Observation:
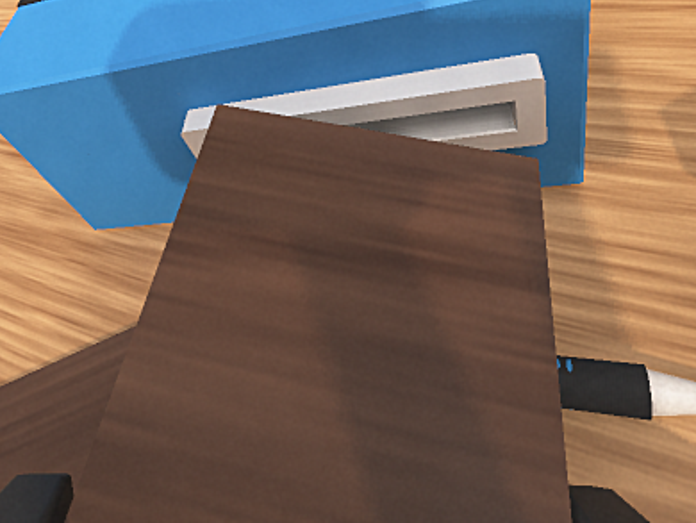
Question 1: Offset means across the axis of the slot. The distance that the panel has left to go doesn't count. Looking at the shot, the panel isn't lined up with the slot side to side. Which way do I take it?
Left
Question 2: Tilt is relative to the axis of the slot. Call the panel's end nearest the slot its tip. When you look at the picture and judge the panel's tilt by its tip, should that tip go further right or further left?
The tip should go further left.
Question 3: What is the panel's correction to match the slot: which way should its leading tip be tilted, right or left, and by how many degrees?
Left, 6 degrees
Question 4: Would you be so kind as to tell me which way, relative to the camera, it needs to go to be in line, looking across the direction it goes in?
Away from the camera
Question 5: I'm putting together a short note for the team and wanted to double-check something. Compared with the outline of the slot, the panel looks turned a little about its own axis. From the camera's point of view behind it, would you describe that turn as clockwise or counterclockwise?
Clockwise
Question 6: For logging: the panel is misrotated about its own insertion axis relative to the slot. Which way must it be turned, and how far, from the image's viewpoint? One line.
counterclockwise 20 degrees
